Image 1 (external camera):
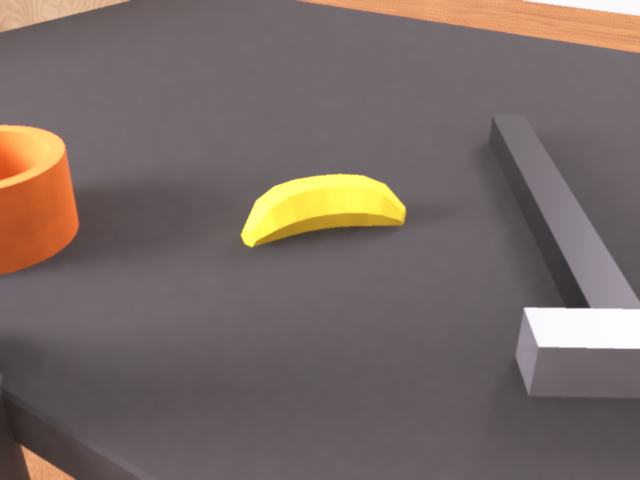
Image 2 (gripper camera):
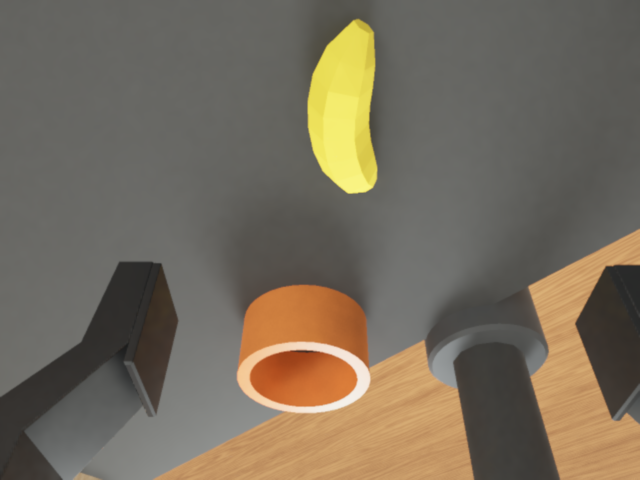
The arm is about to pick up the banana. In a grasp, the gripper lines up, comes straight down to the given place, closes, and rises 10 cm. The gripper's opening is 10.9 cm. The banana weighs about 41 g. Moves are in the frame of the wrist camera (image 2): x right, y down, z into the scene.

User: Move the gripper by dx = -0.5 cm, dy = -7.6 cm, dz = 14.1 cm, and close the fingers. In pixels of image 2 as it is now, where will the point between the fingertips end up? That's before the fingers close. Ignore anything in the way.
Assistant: (340, 119)

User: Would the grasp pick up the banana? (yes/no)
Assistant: yes
